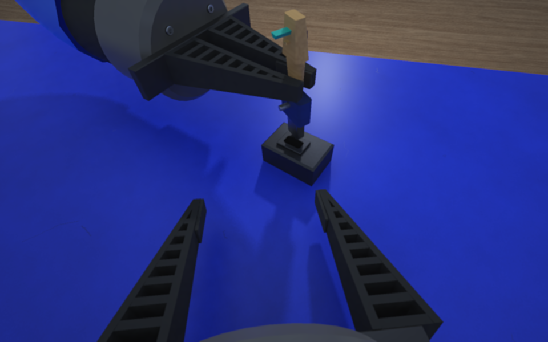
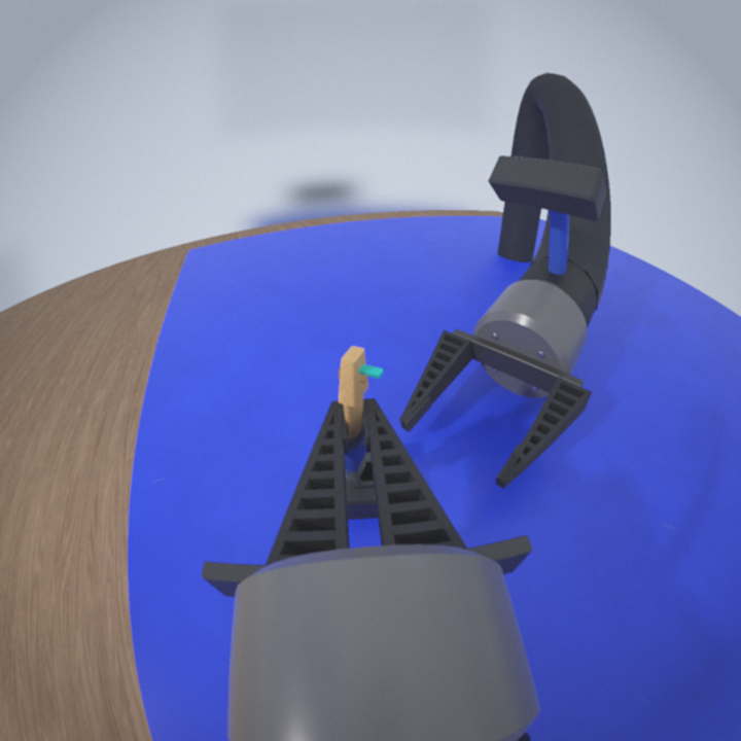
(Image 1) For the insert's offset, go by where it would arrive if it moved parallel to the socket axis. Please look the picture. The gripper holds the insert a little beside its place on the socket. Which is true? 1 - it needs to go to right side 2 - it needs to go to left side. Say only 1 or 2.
2
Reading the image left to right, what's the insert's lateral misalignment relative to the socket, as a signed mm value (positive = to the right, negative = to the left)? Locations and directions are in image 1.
+1.5 mm
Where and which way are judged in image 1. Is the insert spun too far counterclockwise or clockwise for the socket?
Clockwise
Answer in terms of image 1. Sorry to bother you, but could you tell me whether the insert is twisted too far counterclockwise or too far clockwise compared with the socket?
Clockwise
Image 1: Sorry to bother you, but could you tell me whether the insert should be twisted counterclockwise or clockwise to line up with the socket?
Counterclockwise
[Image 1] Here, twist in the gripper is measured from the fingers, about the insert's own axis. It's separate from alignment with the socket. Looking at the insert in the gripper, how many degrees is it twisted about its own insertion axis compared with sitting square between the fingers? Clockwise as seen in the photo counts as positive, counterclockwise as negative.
27.0°
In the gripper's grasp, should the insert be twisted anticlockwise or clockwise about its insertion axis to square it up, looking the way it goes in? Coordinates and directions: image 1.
Anticlockwise
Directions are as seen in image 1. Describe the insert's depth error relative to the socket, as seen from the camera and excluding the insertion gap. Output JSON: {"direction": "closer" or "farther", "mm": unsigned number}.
{"direction": "farther", "mm": 5.7}
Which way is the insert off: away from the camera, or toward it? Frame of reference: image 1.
away
